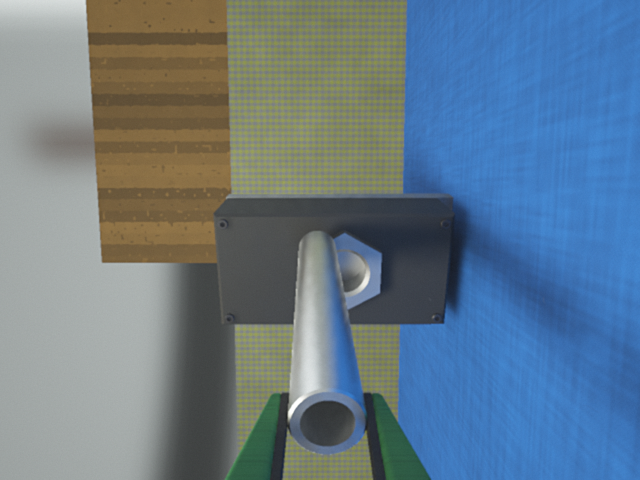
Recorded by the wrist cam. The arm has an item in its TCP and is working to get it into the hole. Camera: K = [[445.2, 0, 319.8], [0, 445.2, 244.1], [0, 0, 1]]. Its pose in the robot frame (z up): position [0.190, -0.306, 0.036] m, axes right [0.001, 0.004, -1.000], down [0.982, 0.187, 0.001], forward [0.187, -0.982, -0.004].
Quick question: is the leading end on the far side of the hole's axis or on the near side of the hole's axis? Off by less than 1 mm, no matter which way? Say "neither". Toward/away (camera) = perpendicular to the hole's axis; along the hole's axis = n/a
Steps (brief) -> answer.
Leading end at (317, 248), hole at (343, 273)
Gap along the axis ≈ 6.9 mm
Pushed straight in, it lands at (317, 244)
Its miss has a component of 31.2 px to the near side
Scale that way ≈ 1.68 px/mm
Offset = 31.2 / 1.68 = 18.6 mm
So: near side
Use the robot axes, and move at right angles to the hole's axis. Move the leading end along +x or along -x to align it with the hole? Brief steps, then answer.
Move right ≈ 13.5 mm, along [-0.08, 0.01, -1.00]
Move to the far side ≈ 18.5 mm, along [0.99, -0.13, -0.08]
x: 13.5 × -0.08 + 18.5 × 0.99 = 17.2 mm
So: +x
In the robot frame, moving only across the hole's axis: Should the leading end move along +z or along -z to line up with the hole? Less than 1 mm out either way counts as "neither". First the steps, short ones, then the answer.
Move right ≈ 13.5 mm, along [-0.08, 0.01, -1.00]
Move to the far side ≈ 18.5 mm, along [0.99, -0.13, -0.08]
z: 13.5 × -1.0 + 18.5 × -0.08 = -15.0 mm
So: -z
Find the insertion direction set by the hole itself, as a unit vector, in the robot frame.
[-0.13, -0.99, 0.00]
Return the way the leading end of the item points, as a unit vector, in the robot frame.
[-0.12, -0.99, 0.02]
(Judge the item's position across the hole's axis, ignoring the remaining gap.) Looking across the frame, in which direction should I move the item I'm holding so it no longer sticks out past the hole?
To the right.
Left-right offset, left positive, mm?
13.5 mm
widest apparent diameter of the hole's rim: 45 px
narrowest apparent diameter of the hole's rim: 41 px
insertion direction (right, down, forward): [0.00, -0.32, 0.95]
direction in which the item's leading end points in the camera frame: [-0.02, -0.31, 0.95]
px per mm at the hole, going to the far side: 1.6
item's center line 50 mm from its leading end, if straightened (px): (317, 286)
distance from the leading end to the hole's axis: 22.9 mm
